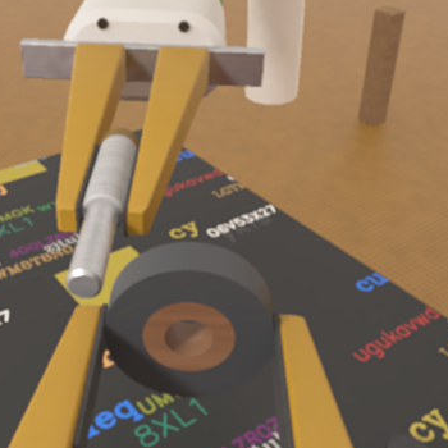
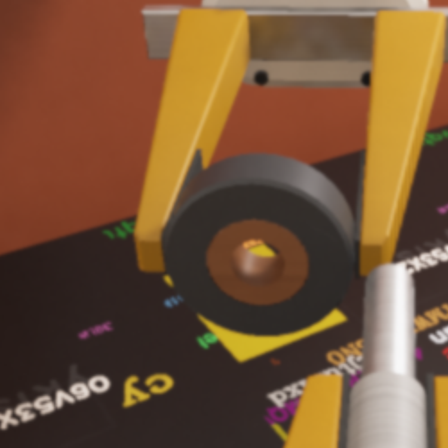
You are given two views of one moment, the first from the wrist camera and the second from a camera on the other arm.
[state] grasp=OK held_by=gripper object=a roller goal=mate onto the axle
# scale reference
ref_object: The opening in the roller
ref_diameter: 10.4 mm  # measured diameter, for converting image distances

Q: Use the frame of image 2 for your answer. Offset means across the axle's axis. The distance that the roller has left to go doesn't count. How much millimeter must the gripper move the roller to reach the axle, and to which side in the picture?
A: 24.7 mm to the right

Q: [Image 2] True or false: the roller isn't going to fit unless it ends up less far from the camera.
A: True

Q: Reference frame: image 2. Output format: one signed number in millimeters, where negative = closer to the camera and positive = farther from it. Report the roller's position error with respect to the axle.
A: 3.2

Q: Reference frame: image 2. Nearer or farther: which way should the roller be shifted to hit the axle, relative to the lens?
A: Nearer
